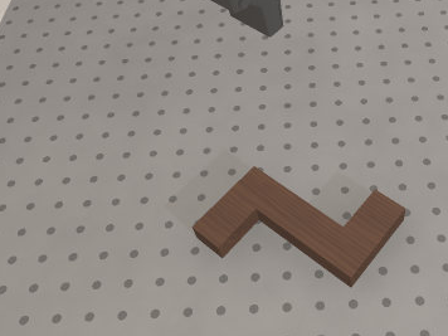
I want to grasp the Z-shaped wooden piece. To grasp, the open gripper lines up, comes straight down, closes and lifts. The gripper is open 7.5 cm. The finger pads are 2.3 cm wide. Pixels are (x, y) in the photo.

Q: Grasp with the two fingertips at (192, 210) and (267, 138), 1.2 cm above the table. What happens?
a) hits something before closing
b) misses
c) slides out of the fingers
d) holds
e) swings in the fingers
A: a
